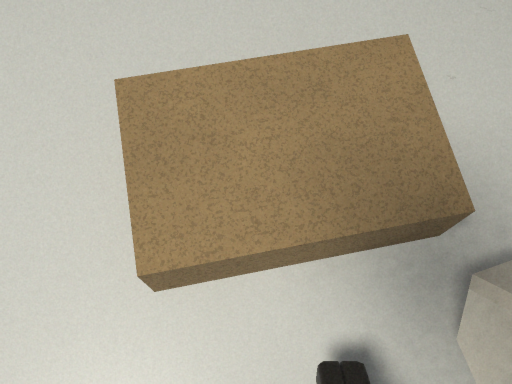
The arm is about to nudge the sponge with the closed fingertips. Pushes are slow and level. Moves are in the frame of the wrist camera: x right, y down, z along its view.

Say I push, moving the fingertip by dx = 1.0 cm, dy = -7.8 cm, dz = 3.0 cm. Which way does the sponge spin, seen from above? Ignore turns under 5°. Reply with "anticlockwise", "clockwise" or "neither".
anticlockwise

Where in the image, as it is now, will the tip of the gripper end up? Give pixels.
(354, 102)

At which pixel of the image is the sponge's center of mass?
(283, 160)

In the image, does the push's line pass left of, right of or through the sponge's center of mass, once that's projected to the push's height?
Right of it

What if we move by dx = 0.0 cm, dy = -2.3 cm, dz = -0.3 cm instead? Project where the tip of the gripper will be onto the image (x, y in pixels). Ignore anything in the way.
(341, 284)
